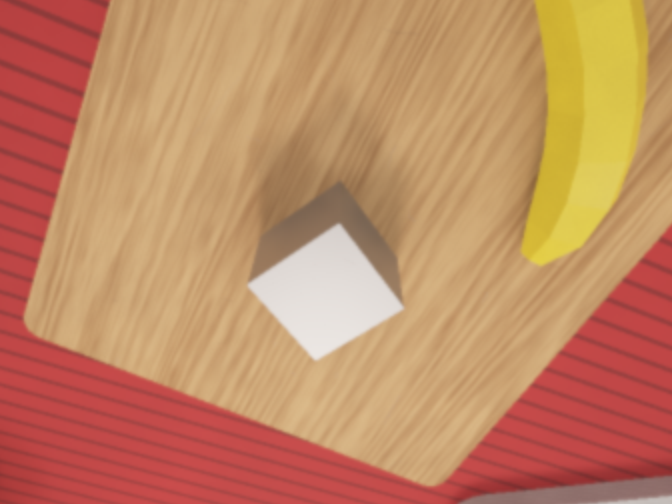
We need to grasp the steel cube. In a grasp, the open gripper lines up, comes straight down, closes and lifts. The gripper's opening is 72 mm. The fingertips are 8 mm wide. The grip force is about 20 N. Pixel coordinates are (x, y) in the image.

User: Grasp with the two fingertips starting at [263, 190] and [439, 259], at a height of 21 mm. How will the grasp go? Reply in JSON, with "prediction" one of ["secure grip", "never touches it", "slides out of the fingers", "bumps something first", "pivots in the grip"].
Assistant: {"prediction": "slides out of the fingers"}
